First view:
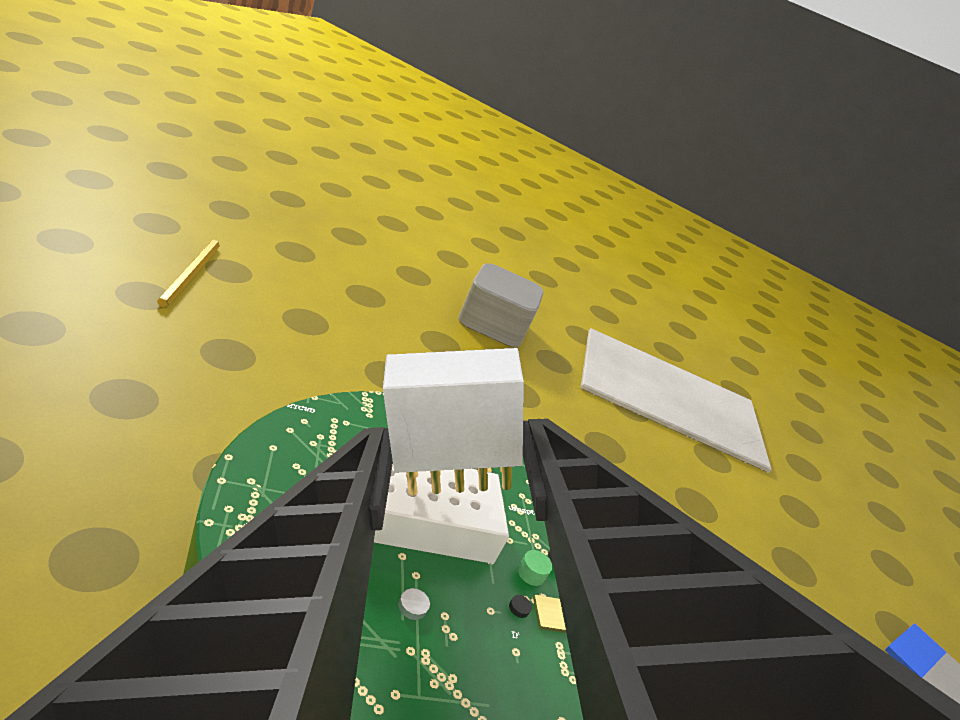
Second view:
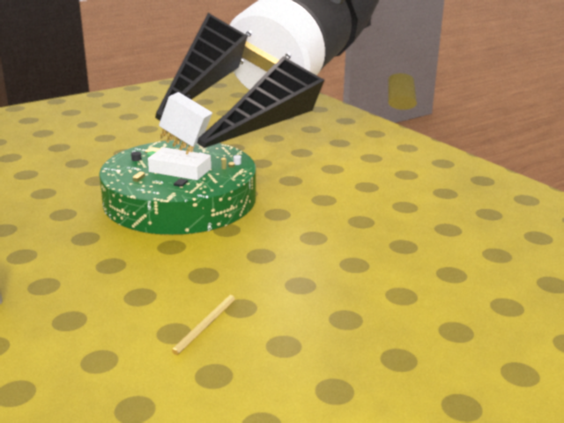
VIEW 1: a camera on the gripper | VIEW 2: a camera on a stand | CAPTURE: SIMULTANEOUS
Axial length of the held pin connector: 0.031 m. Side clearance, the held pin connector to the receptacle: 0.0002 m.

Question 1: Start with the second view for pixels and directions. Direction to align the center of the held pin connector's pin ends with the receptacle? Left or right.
Right
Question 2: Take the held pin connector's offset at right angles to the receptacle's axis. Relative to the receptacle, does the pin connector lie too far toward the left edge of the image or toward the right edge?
It lies too far toward the left edge.
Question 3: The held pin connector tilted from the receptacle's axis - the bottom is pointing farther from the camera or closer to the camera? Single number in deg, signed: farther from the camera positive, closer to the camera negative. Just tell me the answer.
10.7
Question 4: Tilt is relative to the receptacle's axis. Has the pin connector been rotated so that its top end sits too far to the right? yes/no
yes
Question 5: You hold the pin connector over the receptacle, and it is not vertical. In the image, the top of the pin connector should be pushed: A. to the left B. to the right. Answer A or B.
A
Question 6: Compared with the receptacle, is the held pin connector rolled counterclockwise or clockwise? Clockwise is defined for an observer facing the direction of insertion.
Clockwise
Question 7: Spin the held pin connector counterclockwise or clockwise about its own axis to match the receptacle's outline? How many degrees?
Counterclockwise, 2.6°
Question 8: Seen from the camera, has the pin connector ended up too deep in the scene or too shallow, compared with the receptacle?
Too deep
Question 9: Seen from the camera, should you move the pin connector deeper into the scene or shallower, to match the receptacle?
Shallower
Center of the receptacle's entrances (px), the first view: [433, 488]
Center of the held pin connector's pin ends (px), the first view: [459, 481]
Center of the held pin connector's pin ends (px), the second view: [175, 144]
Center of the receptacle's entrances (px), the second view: [179, 156]
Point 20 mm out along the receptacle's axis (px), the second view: [177, 127]
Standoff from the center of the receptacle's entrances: 6.4 mm
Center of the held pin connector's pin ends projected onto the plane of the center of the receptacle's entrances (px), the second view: [176, 153]
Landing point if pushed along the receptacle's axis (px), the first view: [450, 501]
